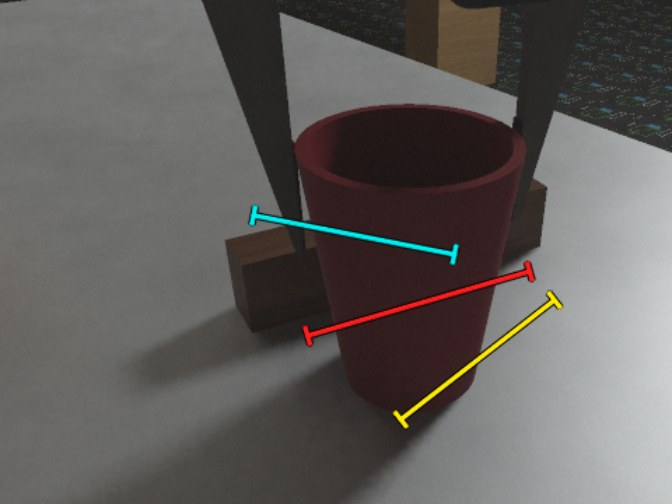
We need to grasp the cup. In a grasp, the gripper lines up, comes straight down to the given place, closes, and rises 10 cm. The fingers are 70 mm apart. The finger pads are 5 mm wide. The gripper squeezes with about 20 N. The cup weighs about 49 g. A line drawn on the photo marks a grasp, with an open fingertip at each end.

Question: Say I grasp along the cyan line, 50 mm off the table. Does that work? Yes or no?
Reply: Yes
